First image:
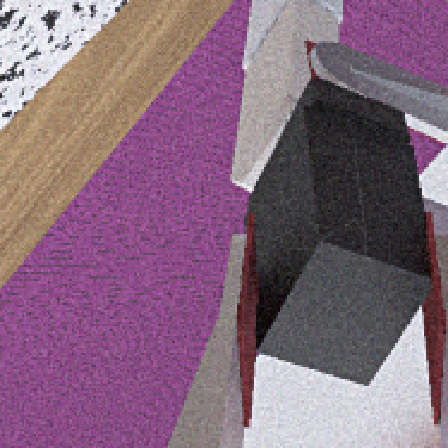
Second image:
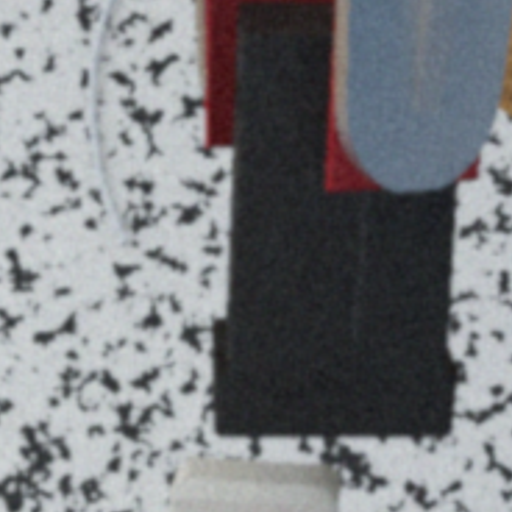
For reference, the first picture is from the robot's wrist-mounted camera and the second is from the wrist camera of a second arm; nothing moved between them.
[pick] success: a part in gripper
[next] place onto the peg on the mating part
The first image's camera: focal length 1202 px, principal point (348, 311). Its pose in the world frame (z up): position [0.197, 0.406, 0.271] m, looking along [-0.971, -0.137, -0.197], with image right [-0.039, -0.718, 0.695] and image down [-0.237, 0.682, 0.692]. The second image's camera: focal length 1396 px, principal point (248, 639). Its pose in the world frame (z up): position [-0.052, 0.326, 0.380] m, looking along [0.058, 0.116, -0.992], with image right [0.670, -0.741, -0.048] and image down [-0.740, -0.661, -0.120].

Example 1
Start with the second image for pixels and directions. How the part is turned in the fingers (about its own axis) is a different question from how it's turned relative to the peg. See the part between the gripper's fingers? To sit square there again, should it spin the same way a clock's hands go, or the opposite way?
It should spin the opposite way to a clock's hands, by 26°.
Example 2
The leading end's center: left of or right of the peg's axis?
Right
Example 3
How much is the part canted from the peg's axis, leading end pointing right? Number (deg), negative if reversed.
0
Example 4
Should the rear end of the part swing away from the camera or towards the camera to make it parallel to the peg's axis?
Away
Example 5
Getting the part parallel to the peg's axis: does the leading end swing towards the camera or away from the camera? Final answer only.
Towards
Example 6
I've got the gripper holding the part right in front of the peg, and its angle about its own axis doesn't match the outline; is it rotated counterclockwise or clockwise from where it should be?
It's rotated 7° counterclockwise from where it should be.
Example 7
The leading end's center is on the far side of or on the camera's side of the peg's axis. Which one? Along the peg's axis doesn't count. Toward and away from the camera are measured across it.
Camera's side
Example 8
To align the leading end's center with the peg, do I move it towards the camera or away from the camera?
Away
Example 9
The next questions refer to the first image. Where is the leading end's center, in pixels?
(324, 158)
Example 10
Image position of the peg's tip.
(284, 157)
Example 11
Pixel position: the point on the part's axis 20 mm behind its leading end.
(332, 219)
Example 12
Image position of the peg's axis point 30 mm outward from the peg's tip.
(278, 240)
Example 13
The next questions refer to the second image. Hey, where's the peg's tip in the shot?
(257, 471)
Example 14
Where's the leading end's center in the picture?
(327, 407)
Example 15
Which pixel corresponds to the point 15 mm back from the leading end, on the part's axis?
(333, 294)
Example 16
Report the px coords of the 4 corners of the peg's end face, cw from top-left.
(187, 454), (333, 462), (330, 488), (178, 479)
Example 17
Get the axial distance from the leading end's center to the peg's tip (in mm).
10.8
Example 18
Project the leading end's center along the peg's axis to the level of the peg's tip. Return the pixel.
(323, 484)
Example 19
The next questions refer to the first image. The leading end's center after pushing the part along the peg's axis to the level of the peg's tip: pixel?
(324, 131)
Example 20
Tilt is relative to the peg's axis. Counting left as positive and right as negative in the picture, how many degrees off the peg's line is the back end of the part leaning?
-5°
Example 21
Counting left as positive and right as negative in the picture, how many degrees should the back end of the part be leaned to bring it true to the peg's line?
5°
